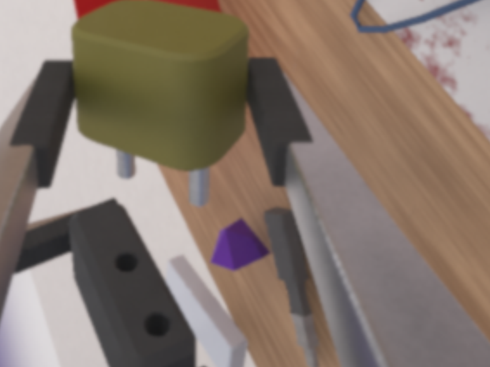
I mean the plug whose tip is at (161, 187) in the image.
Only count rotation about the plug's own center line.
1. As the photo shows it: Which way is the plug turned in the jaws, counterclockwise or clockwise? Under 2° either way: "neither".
clockwise
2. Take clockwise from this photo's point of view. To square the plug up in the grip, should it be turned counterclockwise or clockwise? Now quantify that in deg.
counterclockwise, 31.5°
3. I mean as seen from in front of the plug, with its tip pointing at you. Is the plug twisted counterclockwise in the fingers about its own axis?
yes
